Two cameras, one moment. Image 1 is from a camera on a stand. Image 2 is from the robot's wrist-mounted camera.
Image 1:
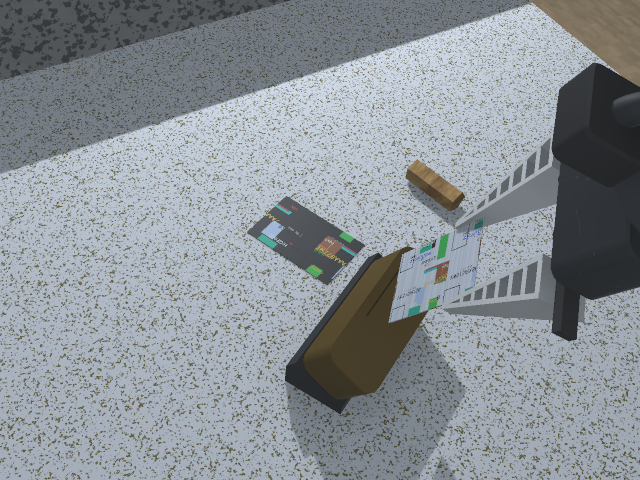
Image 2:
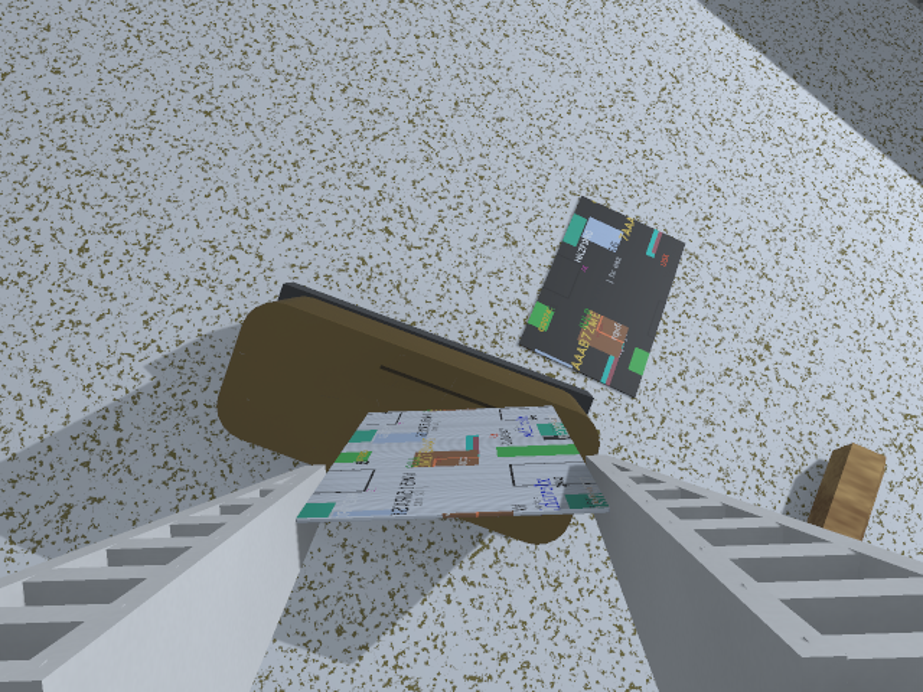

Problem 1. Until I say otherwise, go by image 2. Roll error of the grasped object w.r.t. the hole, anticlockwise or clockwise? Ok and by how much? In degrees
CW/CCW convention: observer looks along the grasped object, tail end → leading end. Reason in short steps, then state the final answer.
Across its leading end, its midline runs from (373, 413) to (547, 407)
Matched to the hole, that would run from (378, 380) to (541, 440)
So it's rolled about 23° anticlockwise
So: anticlockwise, 23°
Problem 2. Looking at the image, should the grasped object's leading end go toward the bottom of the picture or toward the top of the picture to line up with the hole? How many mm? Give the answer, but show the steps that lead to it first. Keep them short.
Leading end at (460, 410), hole at (463, 397)
Gap along the axis ≈ 10.3 mm
Pushed straight in, it lands at (460, 403)
Its miss has a component of 6.4 px toward the bottom of the picture
Scale that way ≈ 3.19 px/mm
Offset = 6.4 / 3.19 = 2.0 mm
So: up, 2.0 mm
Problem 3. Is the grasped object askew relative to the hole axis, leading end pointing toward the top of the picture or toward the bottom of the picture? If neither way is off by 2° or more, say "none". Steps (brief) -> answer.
Leading end at (460, 410)
50 mm back along its center line: (456, 457)
If it were straight, that would be at (456, 457)
The difference has a component of 0.1 px toward the top of the picture
At about 4.37 px/mm, that's 0.1 / 4.37 = 0.0 mm
Its tail end leans asin(0.0 / 50) = 0° that way
So: none
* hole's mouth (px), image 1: (385, 289)
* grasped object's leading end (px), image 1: (395, 288)
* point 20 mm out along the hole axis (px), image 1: (402, 282)
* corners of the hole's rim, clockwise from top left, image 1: (401, 264), (402, 266), (367, 315), (366, 314)
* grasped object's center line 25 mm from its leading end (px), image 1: (417, 279)
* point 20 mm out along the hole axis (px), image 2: (462, 410)
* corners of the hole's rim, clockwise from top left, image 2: (384, 366), (542, 424), (541, 428), (382, 369)
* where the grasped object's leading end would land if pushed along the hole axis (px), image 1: (387, 291)
